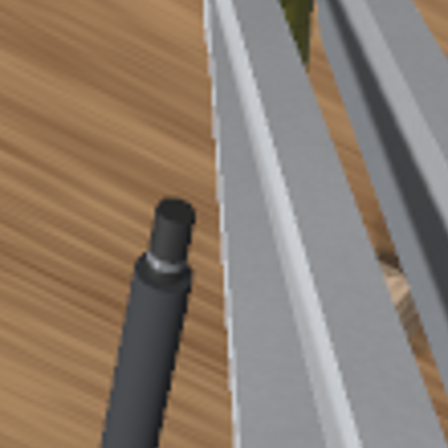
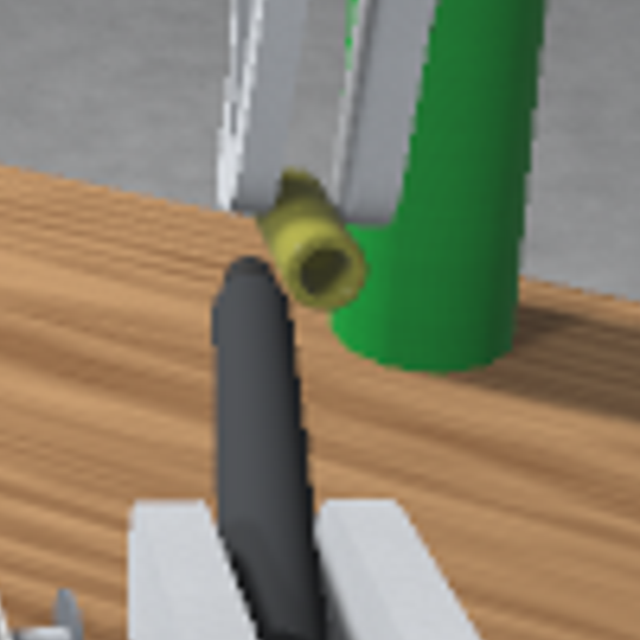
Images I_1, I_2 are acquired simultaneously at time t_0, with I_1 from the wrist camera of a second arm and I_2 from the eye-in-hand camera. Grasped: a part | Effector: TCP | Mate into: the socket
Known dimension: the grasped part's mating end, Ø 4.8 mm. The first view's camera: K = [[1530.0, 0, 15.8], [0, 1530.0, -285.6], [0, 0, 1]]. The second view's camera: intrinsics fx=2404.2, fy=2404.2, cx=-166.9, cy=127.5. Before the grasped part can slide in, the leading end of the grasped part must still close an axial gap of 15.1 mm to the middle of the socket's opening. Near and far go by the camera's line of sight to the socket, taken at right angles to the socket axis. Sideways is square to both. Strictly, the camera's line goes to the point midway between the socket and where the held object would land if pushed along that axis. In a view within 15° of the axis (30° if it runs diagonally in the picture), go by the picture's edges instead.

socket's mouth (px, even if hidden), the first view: [269, 85]
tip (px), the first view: [176, 209]
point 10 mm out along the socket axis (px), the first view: [264, 156]
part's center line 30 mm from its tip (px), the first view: [137, 402]
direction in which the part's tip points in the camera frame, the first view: [0.12, -0.92, -0.37]
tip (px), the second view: [249, 279]
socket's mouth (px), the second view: [326, 273]
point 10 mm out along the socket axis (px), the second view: [344, 306]
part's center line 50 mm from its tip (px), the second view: [264, 492]
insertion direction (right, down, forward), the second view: [0.02, -0.27, 0.96]
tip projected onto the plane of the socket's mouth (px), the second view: [227, 230]
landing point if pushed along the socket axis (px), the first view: [181, 102]

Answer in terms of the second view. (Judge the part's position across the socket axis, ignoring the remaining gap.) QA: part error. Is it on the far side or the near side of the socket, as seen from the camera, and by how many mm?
Near side, 8.7 mm

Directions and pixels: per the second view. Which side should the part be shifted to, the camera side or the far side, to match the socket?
The far side, 8.7 mm.

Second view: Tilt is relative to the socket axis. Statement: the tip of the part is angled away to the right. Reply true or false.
true

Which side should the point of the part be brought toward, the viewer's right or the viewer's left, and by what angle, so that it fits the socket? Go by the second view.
The viewer's left, 6°

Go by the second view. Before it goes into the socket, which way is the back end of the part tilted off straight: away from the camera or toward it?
The back end is tilted 3° toward the camera.

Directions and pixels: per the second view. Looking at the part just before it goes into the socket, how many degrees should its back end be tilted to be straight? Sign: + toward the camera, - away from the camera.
-3°

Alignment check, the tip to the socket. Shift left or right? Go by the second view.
right
